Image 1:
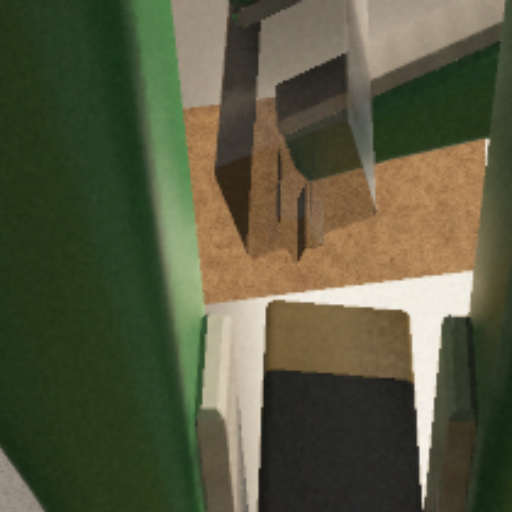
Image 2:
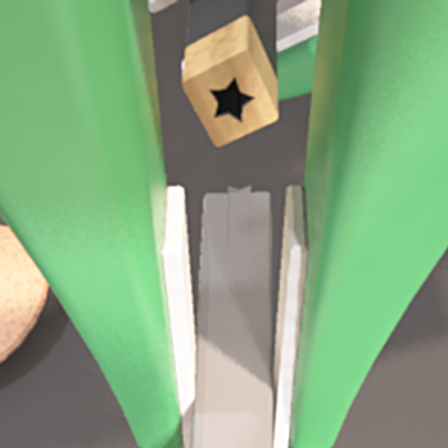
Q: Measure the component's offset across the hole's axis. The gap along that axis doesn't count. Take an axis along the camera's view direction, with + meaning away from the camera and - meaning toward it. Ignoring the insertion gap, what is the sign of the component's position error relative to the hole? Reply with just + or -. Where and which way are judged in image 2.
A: +
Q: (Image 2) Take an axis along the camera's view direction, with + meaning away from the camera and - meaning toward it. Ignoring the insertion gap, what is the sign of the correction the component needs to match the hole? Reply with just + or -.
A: -
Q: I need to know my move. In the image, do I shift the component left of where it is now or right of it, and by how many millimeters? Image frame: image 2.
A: Left of it, 1.3 mm
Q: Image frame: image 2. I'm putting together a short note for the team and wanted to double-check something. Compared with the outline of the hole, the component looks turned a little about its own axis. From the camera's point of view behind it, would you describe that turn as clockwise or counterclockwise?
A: Clockwise
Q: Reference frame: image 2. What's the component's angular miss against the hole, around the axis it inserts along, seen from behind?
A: 24 degrees clockwise
